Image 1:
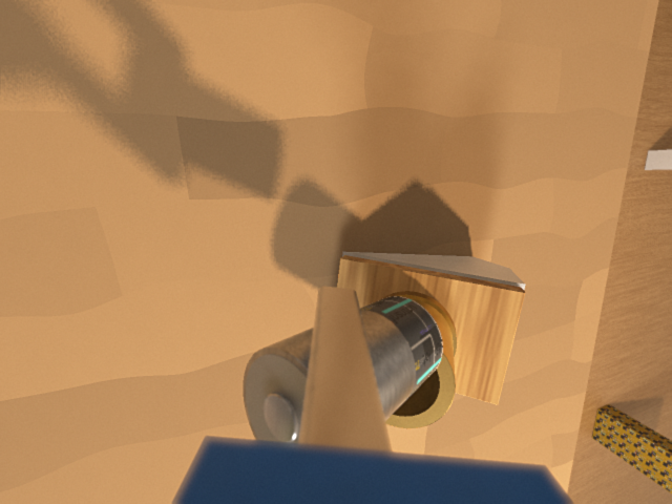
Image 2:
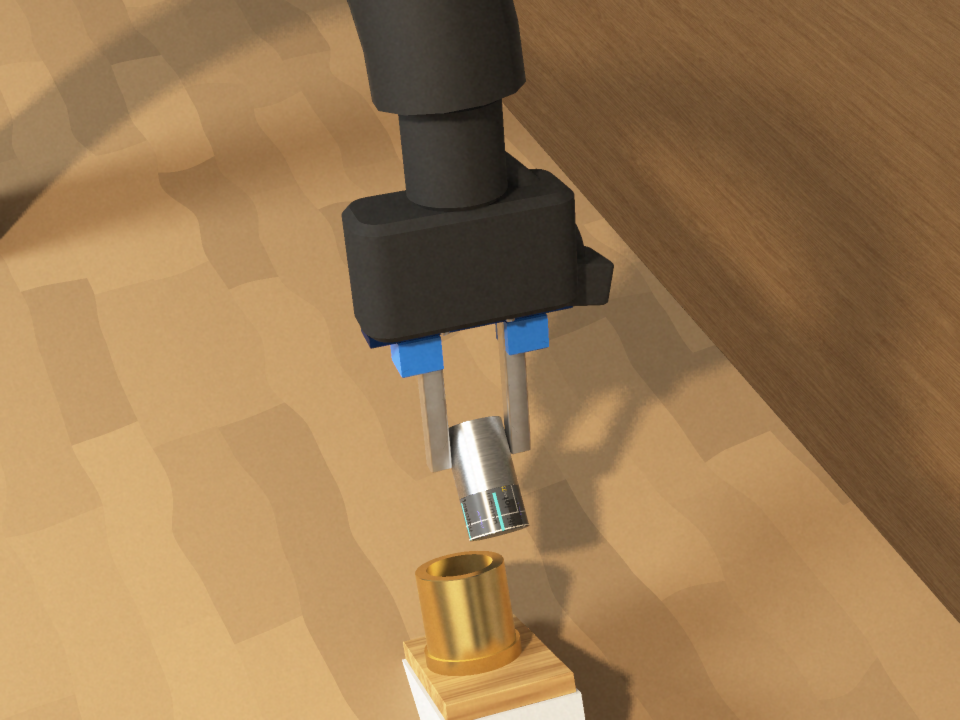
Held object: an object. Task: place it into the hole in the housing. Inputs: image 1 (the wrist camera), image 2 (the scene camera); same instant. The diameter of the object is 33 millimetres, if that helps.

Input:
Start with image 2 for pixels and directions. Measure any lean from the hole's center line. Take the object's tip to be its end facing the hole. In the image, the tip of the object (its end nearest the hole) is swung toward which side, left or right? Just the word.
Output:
right
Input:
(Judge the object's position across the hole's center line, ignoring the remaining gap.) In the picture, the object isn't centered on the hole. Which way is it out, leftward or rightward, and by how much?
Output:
Rightward, 23.9 mm
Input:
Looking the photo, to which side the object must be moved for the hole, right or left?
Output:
Left
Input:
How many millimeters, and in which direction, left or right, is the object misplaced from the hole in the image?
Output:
23.9 mm, right
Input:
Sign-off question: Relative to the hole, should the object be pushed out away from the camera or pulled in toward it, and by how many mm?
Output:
In toward the camera, 6.0 mm
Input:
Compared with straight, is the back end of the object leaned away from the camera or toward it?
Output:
Away from the camera
